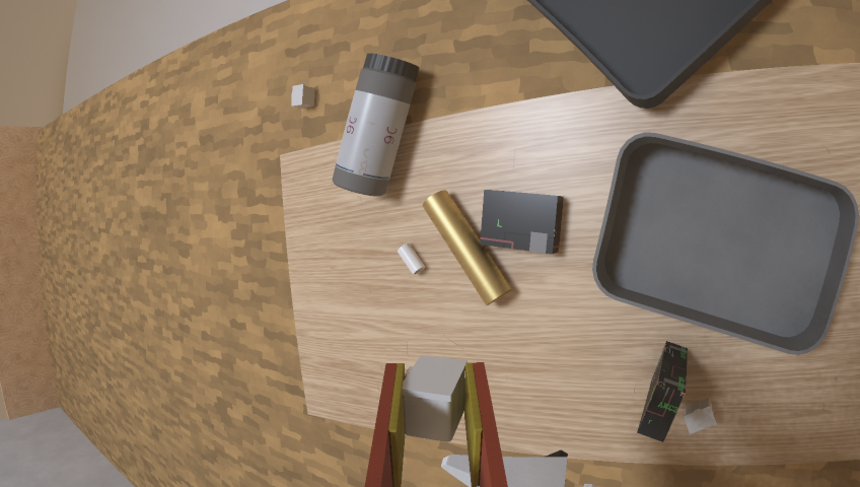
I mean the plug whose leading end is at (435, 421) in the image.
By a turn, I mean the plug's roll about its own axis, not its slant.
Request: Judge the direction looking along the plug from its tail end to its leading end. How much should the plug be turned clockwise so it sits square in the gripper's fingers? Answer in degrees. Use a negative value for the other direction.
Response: -17
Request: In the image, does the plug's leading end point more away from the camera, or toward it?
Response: away
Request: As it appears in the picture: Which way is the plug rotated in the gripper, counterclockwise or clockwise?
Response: clockwise
